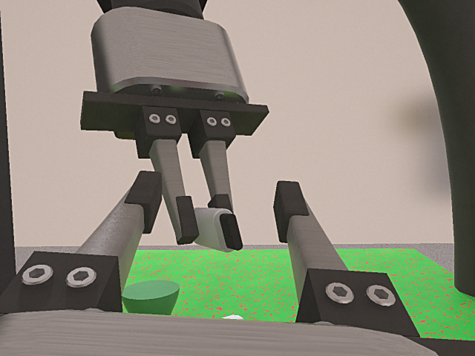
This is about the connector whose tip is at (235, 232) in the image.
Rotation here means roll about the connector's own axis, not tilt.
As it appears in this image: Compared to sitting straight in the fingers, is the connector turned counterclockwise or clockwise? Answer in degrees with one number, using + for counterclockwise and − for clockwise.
13
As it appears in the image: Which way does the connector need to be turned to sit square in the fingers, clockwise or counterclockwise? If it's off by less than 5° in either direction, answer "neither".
Clockwise
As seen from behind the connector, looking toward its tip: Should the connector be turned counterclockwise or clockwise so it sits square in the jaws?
Counterclockwise
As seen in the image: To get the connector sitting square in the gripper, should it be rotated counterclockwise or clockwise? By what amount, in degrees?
13° clockwise
